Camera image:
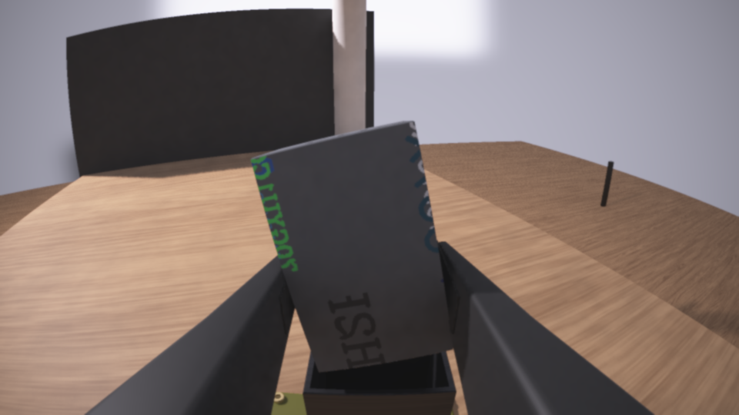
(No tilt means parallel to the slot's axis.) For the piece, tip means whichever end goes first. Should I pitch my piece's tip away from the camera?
Yes.

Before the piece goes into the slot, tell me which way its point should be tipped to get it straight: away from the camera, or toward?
Away

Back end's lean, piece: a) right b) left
b

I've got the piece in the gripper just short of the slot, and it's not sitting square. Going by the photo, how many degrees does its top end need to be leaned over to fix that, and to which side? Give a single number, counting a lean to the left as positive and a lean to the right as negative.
-13°

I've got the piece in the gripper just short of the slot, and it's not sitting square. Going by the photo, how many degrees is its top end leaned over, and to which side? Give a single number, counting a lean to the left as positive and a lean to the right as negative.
13°

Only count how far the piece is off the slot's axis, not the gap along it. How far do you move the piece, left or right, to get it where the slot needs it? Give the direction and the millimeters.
2 mm left

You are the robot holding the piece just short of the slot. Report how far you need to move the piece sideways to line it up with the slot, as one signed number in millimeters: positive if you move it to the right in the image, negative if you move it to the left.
-2 mm
